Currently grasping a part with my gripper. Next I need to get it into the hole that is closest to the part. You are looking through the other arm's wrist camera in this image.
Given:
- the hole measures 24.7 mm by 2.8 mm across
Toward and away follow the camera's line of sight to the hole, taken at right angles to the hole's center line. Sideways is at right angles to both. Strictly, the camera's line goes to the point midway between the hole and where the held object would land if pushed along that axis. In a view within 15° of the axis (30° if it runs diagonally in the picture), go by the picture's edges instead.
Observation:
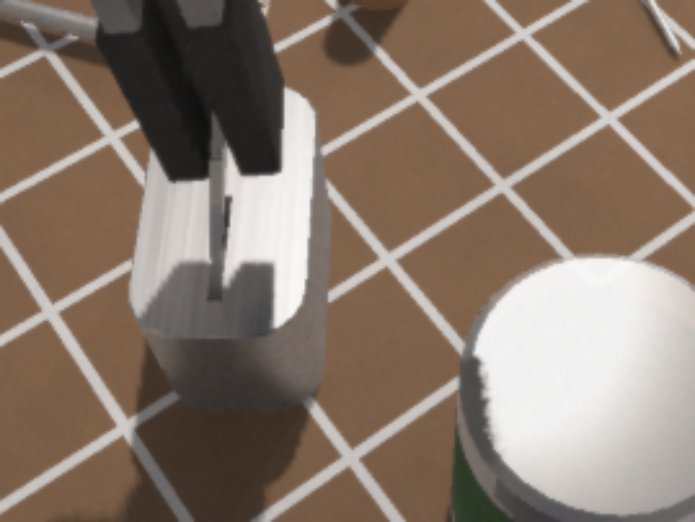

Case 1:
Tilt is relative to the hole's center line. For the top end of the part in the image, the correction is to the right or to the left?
left

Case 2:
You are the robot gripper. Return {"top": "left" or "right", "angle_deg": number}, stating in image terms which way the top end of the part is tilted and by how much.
{"top": "right", "angle_deg": 9}

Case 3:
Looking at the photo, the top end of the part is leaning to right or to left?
right

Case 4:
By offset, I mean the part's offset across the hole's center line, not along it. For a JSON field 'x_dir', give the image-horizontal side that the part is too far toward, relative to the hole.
right

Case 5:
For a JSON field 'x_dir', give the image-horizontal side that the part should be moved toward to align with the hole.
left

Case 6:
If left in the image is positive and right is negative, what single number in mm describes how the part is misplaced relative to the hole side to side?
-2.2 mm

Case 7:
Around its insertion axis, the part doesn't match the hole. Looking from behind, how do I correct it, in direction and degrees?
Clockwise by 2°

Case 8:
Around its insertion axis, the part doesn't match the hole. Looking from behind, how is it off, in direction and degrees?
Counter-clockwise by 2°
